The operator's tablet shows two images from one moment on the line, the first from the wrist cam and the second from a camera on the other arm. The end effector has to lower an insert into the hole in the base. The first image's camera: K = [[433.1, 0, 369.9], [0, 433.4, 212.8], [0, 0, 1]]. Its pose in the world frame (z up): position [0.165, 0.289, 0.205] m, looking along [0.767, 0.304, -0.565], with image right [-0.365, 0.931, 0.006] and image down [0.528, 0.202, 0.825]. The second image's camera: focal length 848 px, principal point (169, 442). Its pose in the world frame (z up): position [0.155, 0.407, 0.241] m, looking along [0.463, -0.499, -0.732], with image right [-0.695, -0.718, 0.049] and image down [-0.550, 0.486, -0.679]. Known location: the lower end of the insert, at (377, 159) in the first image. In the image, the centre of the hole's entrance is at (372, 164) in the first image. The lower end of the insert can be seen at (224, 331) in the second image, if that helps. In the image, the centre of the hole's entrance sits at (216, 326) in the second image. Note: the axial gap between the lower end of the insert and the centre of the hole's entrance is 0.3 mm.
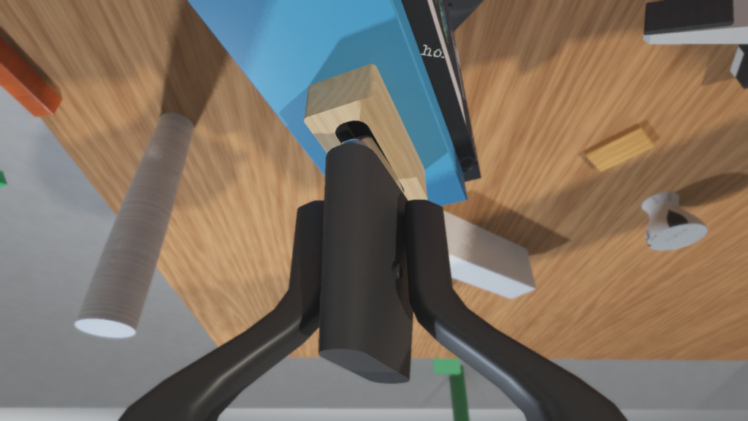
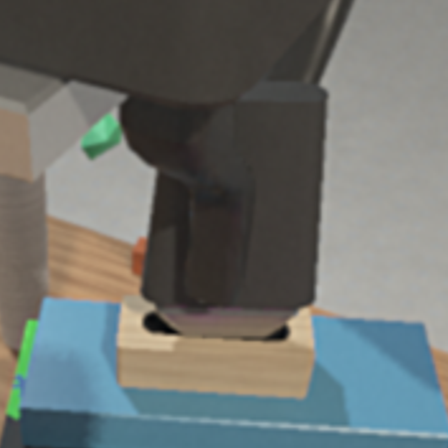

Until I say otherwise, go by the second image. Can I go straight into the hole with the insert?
No. Tilt the insert's tail end 3° towards the camera, pivoting on its leading end. Twist it 3° clockwise, as seen from its tail end. Move the insert 1.5 mm left and 1.6 mm away from the camera. Then push it straight in.

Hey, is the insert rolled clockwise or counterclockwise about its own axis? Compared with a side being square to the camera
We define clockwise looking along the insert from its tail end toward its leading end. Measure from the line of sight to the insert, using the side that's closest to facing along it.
Counterclockwise

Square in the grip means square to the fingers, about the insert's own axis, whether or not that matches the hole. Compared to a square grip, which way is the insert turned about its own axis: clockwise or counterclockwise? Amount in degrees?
25° counterclockwise
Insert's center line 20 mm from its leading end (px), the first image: (373, 243)
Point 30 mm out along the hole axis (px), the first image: (374, 295)
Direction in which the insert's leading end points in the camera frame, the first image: [0.05, -0.84, 0.53]
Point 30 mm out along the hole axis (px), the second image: (233, 173)
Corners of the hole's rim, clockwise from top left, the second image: (146, 311), (286, 320), (288, 341), (144, 332)
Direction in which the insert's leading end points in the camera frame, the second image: [-0.04, 0.72, 0.69]
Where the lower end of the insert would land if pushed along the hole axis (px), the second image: (224, 332)
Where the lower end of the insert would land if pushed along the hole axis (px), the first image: (377, 158)

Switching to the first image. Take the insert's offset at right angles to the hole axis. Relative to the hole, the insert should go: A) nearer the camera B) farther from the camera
B

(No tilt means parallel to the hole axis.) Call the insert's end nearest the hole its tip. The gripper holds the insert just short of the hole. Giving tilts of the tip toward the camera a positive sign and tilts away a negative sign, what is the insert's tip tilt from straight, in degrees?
+2°

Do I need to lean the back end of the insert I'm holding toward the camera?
Yes.
